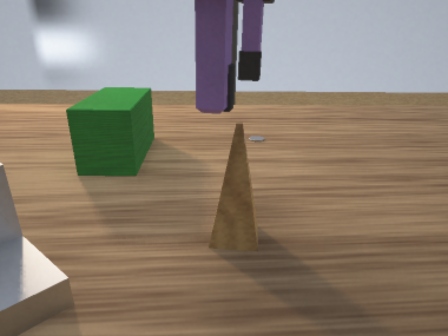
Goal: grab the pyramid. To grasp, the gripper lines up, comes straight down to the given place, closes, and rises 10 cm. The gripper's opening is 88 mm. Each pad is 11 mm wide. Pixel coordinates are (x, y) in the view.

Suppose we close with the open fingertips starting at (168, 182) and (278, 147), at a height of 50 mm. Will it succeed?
Yes.
